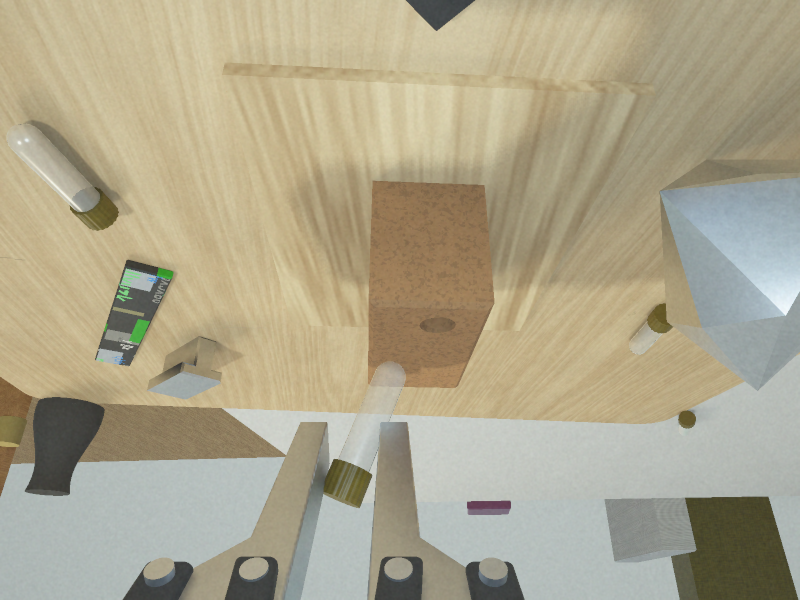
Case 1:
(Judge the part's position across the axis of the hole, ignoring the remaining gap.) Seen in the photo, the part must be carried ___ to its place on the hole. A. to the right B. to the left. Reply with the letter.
A
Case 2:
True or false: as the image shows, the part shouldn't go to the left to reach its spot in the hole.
True
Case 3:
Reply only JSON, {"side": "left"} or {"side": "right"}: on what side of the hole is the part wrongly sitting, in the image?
{"side": "left"}
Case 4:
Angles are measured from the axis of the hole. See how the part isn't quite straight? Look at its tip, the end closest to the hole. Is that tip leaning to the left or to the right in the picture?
Right
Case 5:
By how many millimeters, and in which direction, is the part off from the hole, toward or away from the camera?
2.2 mm away from the camera
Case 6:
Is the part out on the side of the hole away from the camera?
Yes
